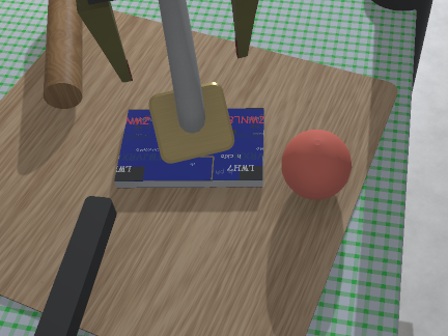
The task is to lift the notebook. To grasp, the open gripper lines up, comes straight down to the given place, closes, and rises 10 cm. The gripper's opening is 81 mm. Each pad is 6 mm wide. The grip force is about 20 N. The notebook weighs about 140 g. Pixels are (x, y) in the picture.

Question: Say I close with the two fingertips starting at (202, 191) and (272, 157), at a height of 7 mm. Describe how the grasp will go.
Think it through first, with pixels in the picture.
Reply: Way in: clear.
The fingers overlap it by 6 mm from their tips.
They meet a corner or a slope.
That's too steep for friction to hold.
Answer: It slips out as the fingers close.
